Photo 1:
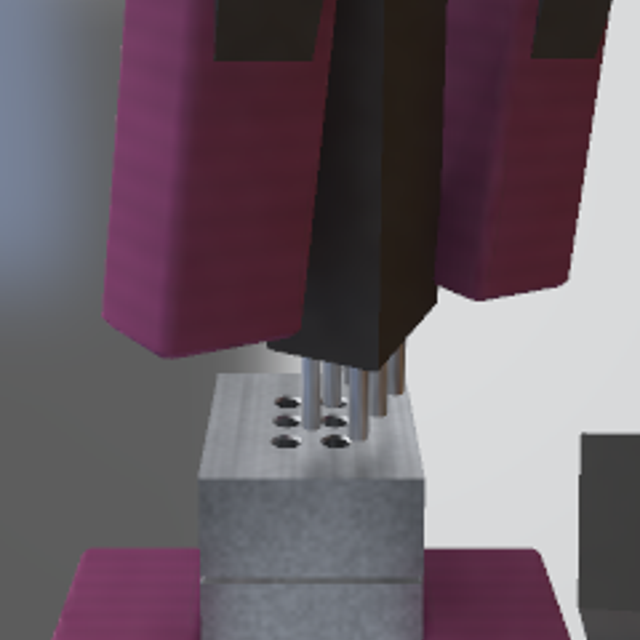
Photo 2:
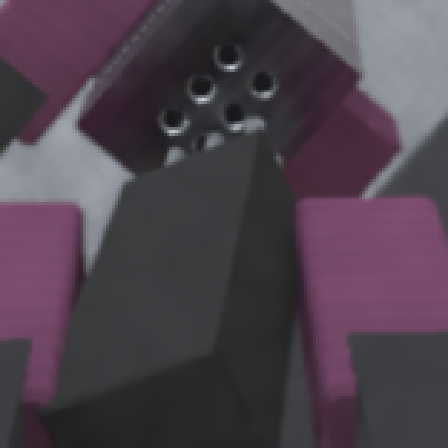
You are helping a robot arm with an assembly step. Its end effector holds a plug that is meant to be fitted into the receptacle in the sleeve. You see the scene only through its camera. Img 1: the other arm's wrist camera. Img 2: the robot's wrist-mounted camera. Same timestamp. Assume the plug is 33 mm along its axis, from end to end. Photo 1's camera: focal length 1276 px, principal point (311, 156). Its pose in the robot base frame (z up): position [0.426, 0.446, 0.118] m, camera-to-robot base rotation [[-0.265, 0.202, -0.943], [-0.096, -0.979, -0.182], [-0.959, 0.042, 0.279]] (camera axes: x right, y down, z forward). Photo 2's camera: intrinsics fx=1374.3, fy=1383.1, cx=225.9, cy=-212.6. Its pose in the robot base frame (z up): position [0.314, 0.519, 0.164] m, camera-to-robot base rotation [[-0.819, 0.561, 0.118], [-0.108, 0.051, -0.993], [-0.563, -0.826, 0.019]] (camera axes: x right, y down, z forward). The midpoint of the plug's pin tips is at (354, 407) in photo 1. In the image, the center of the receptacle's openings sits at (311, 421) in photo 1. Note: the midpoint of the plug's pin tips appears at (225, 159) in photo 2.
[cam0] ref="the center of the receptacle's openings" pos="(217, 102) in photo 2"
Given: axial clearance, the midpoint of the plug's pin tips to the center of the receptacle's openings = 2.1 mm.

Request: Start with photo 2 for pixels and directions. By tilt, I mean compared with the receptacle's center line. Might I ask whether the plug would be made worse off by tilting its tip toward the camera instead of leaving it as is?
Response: Yes
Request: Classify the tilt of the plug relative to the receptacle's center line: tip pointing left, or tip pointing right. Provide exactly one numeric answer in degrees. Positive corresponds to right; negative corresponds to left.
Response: 3.3
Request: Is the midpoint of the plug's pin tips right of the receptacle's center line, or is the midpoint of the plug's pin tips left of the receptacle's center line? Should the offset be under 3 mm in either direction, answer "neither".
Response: neither
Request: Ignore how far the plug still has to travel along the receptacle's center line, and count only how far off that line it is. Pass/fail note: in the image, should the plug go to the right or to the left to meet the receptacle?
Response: To the left
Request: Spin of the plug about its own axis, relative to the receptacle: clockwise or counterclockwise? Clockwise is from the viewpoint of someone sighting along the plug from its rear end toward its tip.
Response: Clockwise
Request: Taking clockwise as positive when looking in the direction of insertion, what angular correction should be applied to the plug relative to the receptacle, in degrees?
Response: -24.6°
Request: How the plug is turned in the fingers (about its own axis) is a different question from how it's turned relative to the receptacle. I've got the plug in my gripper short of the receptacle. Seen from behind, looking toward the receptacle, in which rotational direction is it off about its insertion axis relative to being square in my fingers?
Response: Counter-clockwise
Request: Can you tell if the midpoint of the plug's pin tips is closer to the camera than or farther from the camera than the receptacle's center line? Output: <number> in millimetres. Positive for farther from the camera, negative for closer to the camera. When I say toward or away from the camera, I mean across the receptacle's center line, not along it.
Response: 3.8
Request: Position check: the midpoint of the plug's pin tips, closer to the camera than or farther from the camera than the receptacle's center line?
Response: Farther
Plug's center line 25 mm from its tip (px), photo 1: (358, 65)
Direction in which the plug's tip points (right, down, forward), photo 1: [0.00, 0.95, 0.31]
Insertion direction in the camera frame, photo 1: [0.00, 0.98, 0.21]
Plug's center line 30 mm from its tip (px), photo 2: (163, 404)
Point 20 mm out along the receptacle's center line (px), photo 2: (200, 211)
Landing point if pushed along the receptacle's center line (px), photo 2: (226, 148)
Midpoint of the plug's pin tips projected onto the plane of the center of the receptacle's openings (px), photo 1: (354, 435)
